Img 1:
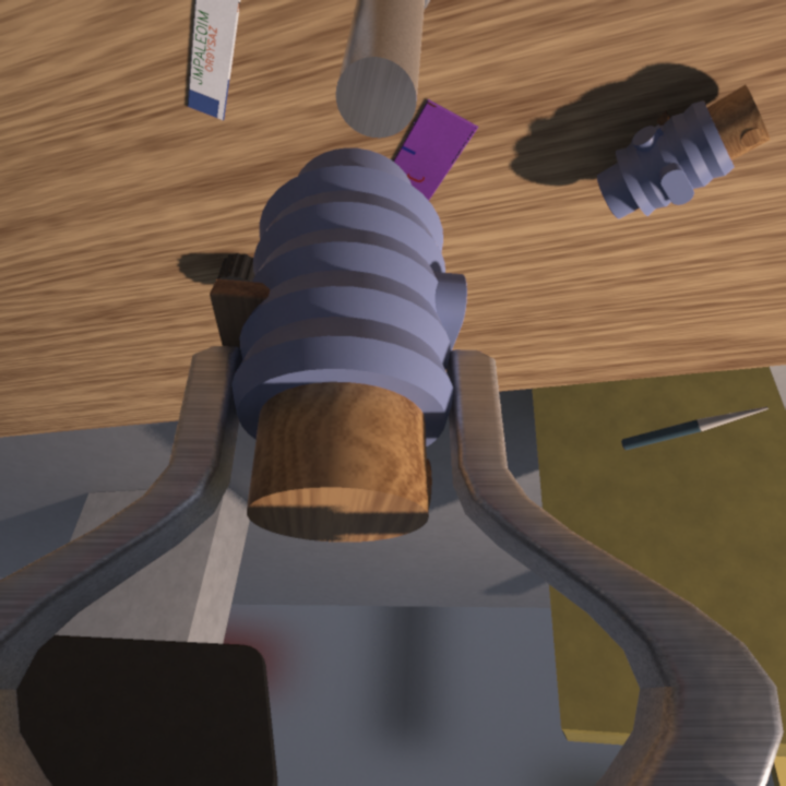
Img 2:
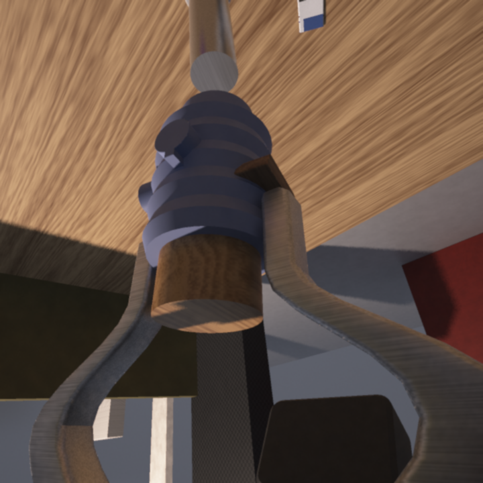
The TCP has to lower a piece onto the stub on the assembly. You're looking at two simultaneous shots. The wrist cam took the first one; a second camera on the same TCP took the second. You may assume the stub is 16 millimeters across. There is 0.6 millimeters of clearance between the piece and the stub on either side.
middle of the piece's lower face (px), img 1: (354, 200)
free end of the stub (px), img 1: (376, 99)
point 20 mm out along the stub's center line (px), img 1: (366, 161)
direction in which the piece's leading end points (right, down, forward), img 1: [0.00, -0.87, 0.50]
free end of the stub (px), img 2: (214, 75)
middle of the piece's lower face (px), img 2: (217, 122)
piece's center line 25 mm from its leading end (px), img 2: (213, 191)
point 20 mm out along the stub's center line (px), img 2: (217, 115)
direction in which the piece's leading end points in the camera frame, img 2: [0.00, -0.87, 0.50]
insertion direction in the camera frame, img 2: [-0.09, -0.87, 0.49]
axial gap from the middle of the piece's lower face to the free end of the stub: 27 mm
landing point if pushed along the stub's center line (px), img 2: (212, 65)
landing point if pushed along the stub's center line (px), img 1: (368, 114)
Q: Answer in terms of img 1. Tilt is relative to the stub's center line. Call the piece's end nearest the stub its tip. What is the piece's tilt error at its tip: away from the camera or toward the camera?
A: The tip is off by 2° toward the camera.
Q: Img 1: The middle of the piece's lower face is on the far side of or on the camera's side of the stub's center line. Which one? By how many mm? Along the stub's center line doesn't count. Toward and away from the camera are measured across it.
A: 3 mm to the far side
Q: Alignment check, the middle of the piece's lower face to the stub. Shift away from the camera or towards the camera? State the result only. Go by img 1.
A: towards
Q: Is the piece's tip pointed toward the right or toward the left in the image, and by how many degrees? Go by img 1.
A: Toward the left, 4°
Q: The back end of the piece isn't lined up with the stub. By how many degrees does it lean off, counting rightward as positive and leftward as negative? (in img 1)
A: +4°
